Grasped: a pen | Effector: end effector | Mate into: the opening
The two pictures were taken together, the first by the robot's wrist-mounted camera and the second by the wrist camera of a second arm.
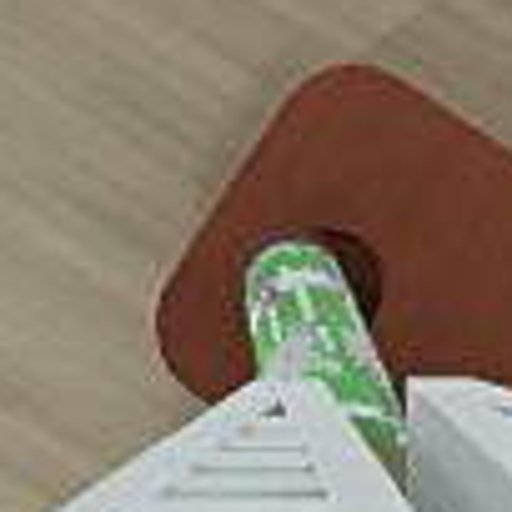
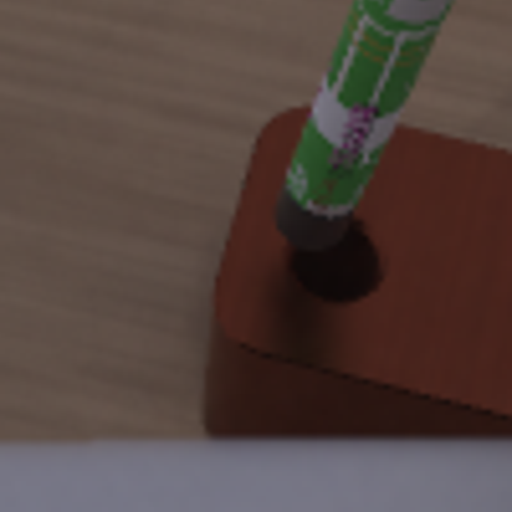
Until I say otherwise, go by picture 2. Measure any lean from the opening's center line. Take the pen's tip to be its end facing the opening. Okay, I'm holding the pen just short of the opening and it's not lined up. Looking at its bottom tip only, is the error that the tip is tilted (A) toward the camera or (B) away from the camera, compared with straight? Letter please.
B
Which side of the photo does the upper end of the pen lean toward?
The right.
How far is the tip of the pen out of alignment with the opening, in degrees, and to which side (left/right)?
6 degrees, left
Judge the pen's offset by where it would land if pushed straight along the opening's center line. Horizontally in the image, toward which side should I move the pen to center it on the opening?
The right.
